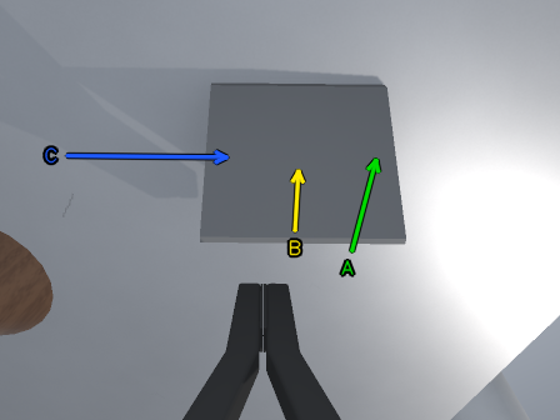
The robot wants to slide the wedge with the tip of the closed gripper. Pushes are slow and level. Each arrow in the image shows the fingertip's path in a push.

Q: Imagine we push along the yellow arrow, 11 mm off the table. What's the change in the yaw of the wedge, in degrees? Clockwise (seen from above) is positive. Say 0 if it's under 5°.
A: 0
